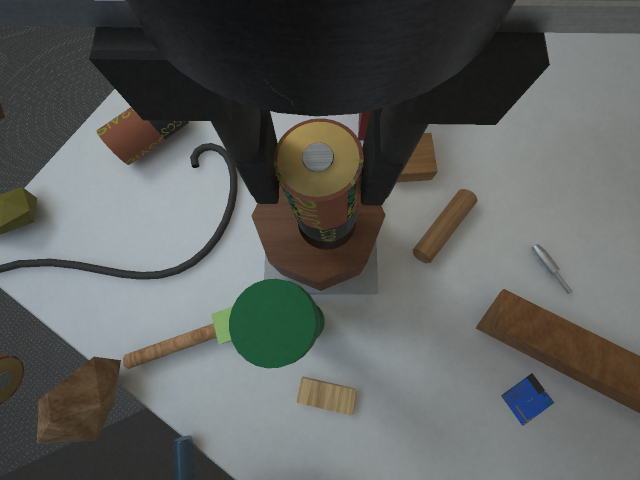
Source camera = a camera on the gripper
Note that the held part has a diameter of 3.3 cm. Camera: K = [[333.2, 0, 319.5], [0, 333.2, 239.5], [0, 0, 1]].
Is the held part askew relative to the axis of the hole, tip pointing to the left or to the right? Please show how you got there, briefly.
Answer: Tip at (326, 212)
50 mm back along its center line: (320, 171)
If it were straight, that would be at (324, 171)
The difference has a component of 4.7 px to the left
At about 2.55 px/mm, that's 4.7 / 2.55 = 1.8 mm
Its top leans asin(1.8 / 50) = 2° that way, so its tip points to the right
Answer: right

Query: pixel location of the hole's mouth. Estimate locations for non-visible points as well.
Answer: (326, 221)

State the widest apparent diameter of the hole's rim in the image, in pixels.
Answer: 58

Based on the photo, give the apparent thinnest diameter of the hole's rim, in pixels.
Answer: 55

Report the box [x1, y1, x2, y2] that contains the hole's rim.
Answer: [298, 194, 355, 249]

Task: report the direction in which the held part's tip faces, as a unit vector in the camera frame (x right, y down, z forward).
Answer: [0.07, 0.24, 0.97]

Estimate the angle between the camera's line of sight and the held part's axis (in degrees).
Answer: 19

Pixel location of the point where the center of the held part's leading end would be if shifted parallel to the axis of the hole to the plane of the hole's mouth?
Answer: (326, 221)
